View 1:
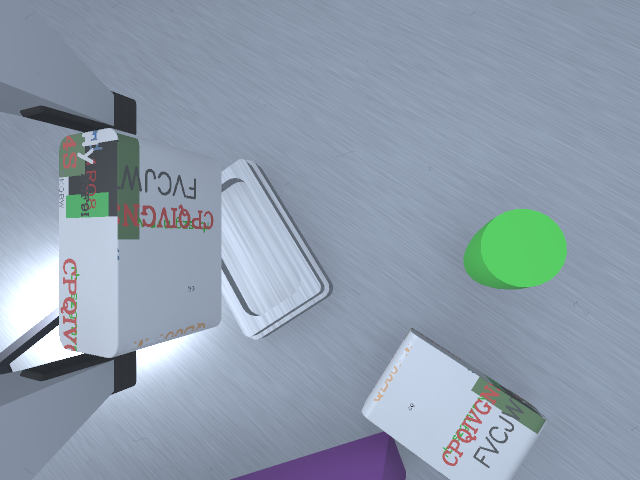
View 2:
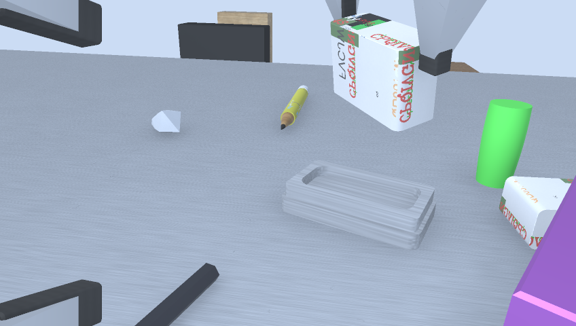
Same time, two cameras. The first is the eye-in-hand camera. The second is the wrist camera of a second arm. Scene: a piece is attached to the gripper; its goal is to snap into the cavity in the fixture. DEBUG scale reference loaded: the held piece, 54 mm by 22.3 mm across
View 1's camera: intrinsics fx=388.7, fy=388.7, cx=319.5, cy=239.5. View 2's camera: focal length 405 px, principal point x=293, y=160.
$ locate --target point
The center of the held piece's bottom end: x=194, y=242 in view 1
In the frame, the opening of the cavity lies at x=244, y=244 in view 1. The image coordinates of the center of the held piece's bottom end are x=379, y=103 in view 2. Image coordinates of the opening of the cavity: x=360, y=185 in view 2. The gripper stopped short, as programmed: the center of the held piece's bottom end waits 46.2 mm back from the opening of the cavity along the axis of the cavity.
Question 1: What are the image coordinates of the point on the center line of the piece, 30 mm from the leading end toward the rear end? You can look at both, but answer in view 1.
x=110, y=242
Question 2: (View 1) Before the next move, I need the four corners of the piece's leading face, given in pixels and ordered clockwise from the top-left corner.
x=169, y=162, x=221, y=156, x=221, y=328, x=169, y=321
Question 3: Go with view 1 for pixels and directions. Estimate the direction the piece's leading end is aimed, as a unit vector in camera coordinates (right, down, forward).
[0.43, 0.00, 0.90]
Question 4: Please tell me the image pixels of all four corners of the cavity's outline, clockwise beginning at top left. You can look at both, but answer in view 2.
x=297, y=182, x=320, y=164, x=423, y=188, x=409, y=212
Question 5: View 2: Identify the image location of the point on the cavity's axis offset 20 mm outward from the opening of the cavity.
x=363, y=150
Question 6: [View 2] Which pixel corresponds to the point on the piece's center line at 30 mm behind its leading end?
x=380, y=43
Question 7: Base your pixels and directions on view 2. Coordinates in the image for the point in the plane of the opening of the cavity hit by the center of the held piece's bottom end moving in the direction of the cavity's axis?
x=370, y=187
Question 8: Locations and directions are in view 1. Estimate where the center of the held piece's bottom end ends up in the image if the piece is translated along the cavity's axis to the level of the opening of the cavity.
x=251, y=255
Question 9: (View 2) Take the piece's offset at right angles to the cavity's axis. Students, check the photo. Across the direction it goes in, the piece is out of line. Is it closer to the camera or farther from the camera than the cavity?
Closer
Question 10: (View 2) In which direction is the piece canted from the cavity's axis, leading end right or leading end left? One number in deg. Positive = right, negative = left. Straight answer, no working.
5
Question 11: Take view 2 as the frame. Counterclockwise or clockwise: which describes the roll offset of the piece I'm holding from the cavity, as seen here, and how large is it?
Clockwise, 35°.
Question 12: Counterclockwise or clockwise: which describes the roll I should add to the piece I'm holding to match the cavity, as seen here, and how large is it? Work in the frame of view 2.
Counterclockwise, 35°.
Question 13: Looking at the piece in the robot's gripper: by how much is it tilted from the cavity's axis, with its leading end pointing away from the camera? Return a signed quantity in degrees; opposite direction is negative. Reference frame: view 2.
13
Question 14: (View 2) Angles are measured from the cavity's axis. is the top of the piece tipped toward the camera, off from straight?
yes
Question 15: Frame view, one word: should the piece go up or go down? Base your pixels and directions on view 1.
up
